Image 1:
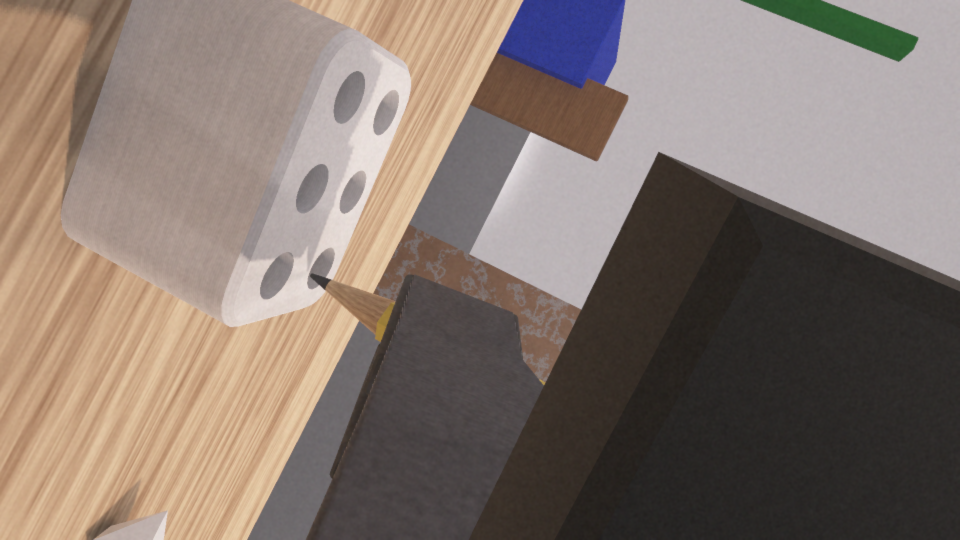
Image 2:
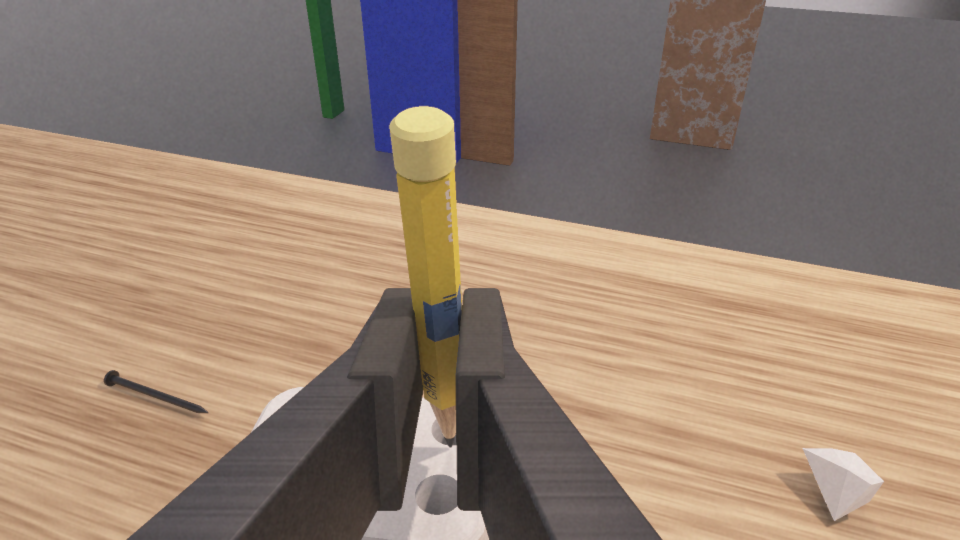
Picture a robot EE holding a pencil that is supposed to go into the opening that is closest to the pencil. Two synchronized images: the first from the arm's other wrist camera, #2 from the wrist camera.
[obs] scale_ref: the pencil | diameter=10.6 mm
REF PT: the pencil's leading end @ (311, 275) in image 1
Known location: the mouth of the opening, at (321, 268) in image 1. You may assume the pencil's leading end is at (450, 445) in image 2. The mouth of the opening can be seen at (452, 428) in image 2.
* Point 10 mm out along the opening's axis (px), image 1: (355, 286)
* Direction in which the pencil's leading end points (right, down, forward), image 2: [0.01, 0.75, 0.66]
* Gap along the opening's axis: 1 mm
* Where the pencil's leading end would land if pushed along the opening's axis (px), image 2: (450, 449)
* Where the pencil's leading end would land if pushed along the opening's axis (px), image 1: (307, 272)
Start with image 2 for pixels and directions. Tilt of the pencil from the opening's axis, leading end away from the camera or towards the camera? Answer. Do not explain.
Away
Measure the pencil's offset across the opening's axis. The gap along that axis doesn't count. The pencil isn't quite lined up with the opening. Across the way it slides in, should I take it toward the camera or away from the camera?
away
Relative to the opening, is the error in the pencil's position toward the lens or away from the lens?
Toward the lens
